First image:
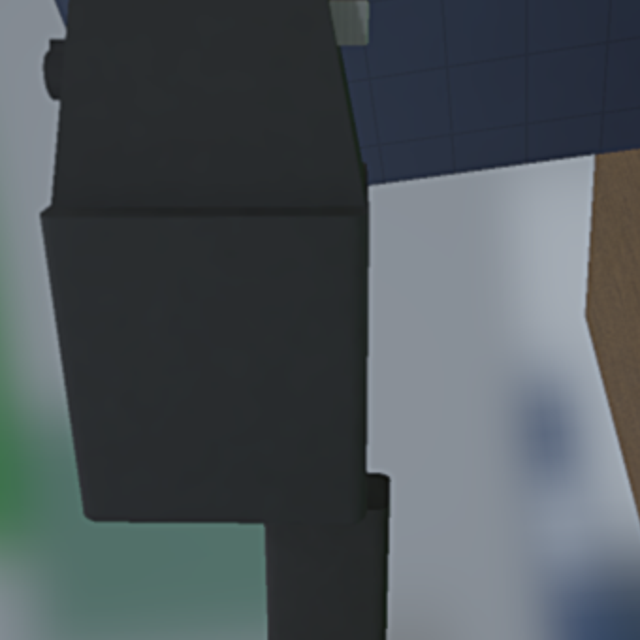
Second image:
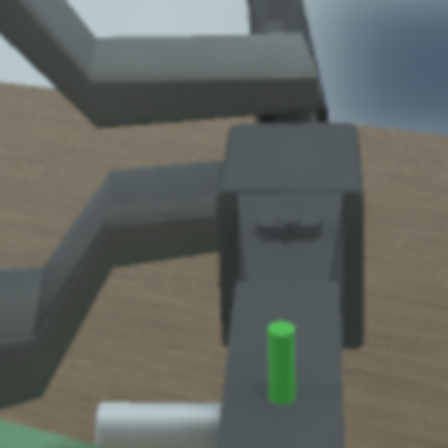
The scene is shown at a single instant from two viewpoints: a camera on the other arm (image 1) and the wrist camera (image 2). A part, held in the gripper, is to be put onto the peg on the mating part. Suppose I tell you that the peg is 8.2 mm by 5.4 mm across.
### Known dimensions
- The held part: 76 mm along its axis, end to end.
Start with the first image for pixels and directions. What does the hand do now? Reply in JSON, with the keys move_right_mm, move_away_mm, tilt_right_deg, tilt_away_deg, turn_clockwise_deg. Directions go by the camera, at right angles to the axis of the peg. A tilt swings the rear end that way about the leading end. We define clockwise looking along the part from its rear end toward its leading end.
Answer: {"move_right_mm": 5.9, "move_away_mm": 1.0, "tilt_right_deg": 1, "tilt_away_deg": 4, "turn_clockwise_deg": 3}
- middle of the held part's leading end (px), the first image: [236, 466]
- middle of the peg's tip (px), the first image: [328, 488]
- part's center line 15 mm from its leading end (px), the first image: [222, 236]
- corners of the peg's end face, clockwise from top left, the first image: [272, 468], [391, 472], [389, 511], [260, 505]
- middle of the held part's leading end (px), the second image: [294, 195]
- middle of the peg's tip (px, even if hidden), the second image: [307, 235]
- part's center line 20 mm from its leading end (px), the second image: [291, 282]
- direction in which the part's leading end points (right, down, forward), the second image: [0.05, -0.33, 0.94]
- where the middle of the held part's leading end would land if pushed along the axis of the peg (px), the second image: [293, 186]
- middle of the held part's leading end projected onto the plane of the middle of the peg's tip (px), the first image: [238, 498]
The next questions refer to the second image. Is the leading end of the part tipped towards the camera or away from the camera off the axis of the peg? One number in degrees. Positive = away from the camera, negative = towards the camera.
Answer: 1
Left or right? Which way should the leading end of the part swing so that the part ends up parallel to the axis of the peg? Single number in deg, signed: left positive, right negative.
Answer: 4
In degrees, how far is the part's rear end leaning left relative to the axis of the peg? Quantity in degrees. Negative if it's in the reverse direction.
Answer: 4
